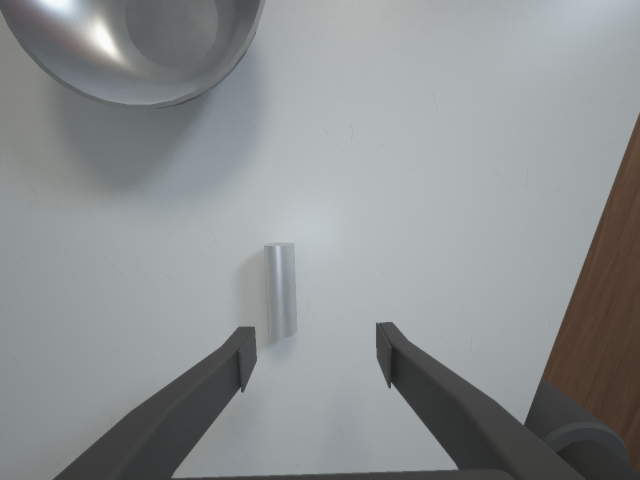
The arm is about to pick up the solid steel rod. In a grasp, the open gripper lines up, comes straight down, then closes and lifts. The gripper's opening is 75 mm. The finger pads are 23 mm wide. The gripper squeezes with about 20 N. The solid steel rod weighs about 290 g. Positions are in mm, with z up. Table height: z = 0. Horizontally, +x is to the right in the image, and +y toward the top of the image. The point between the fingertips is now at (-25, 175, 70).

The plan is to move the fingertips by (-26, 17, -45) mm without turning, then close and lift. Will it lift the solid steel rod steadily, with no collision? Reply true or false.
false

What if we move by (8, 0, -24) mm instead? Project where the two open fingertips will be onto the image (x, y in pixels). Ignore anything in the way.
(276, 325) and (379, 322)

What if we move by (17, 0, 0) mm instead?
(283, 343) and (403, 339)

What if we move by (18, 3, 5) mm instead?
(283, 342) and (407, 339)

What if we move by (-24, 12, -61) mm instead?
(245, 292) and (332, 290)

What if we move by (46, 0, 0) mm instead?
(330, 343) and (450, 339)

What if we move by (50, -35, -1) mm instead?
(335, 394) and (452, 391)

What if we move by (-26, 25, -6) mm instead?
(217, 302) and (335, 298)
